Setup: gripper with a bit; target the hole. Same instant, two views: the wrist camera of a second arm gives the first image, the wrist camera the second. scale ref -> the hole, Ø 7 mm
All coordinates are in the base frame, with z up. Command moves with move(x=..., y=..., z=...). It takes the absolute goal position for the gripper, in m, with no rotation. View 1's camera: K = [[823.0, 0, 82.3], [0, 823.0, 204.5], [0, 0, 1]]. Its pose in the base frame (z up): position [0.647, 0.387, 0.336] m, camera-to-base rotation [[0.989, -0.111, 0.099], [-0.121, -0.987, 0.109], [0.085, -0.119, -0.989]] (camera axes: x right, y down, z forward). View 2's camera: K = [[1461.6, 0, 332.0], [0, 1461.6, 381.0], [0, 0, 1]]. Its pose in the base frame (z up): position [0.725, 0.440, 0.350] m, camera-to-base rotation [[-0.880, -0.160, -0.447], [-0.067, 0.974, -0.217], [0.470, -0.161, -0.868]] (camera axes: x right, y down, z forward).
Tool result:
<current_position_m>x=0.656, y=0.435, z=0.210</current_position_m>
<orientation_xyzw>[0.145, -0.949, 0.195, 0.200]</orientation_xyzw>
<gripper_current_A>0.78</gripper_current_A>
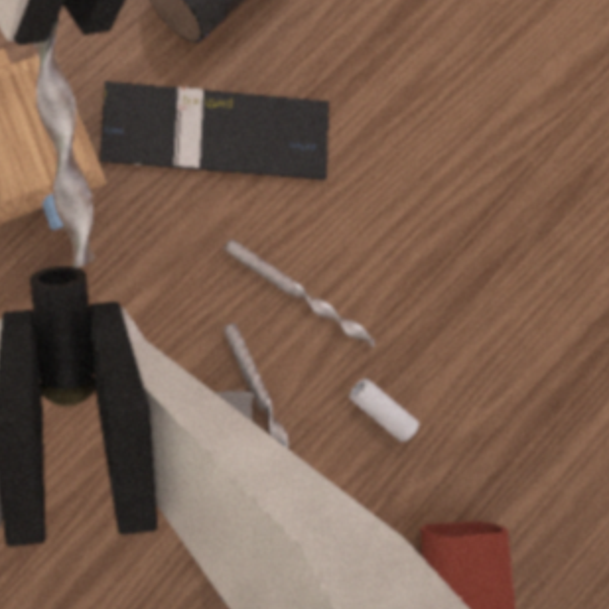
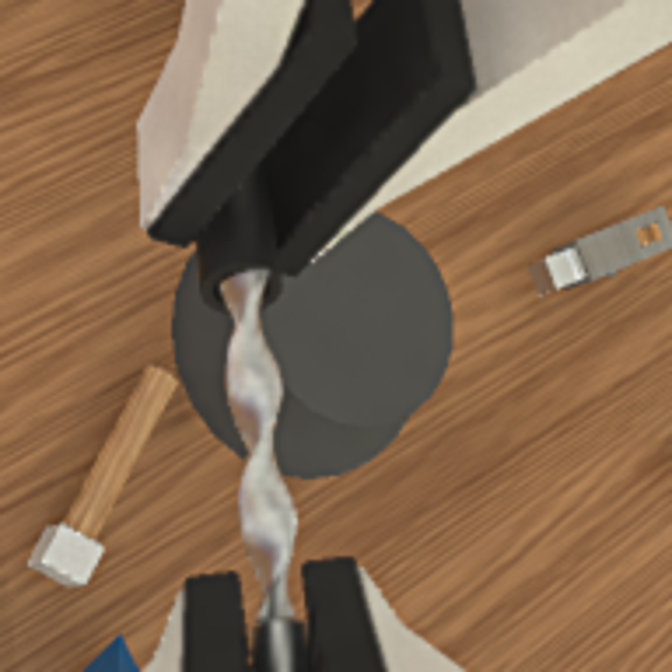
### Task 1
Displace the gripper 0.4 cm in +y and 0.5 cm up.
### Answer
move(x=0.656, y=0.439, z=0.215)
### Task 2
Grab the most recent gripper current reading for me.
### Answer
0.78 A
